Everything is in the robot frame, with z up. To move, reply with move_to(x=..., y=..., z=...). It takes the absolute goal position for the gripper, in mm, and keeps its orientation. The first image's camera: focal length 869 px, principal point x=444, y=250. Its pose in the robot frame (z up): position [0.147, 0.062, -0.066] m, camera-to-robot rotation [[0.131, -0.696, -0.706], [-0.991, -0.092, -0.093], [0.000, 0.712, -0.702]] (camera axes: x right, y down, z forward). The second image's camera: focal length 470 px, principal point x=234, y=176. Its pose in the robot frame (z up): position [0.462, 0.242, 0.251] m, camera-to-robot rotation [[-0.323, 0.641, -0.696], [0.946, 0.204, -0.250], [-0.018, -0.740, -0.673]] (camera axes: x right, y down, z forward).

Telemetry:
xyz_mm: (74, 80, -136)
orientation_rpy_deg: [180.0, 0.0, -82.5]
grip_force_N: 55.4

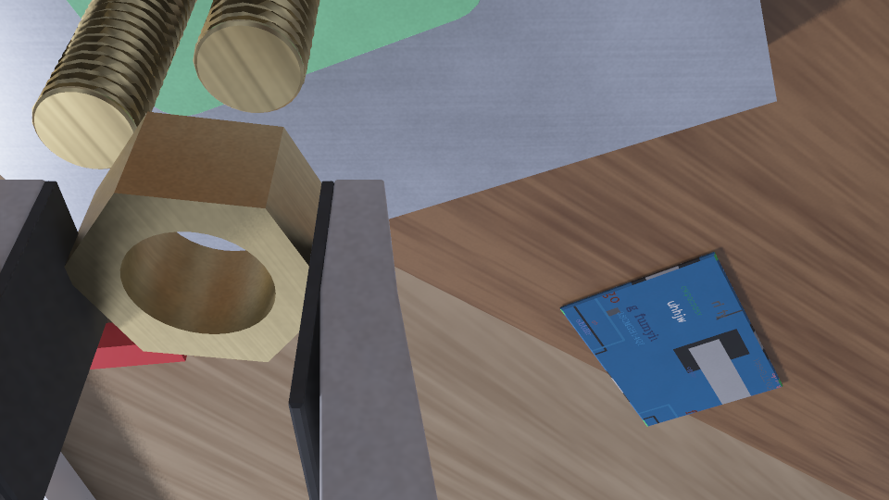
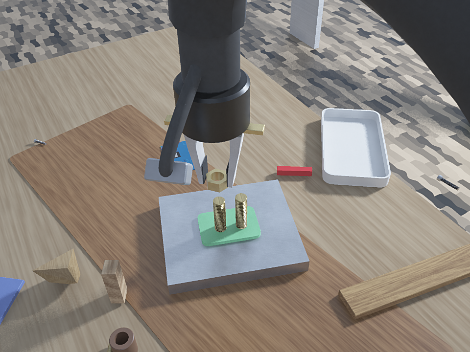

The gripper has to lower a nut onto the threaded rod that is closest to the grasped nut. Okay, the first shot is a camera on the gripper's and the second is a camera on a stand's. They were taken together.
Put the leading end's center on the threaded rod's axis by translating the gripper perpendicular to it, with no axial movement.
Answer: move_to(x=75, y=81, z=-136)

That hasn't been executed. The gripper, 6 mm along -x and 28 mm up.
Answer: move_to(x=68, y=80, z=-108)
